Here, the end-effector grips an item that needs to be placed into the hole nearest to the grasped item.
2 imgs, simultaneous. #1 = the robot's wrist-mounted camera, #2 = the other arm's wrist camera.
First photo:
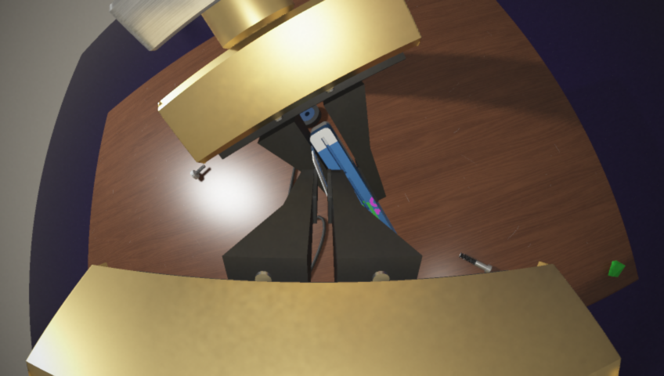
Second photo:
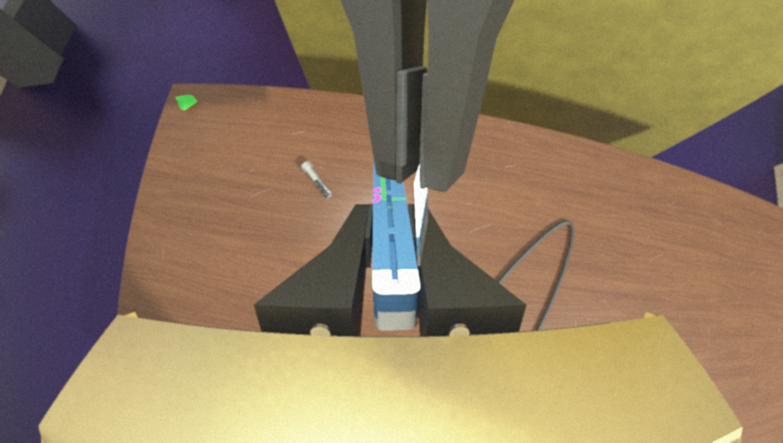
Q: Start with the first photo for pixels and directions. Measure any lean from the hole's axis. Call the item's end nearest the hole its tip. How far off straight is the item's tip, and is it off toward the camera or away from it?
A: 2°, away from the camera
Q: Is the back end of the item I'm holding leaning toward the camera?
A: Yes.
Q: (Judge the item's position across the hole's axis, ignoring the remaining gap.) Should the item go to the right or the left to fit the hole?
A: It should go to the right.
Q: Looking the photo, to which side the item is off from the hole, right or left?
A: Left
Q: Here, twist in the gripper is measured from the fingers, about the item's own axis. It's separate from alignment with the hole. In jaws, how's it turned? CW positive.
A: -20°
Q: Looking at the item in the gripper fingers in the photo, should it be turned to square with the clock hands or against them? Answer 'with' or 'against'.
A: with
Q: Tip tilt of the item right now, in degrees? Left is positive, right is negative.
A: +4°
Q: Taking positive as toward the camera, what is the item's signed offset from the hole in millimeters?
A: -3 mm
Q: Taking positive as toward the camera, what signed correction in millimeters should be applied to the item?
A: +3 mm
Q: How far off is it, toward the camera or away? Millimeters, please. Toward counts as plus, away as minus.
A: -3 mm
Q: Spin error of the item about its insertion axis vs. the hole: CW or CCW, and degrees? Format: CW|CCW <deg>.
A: CW 12
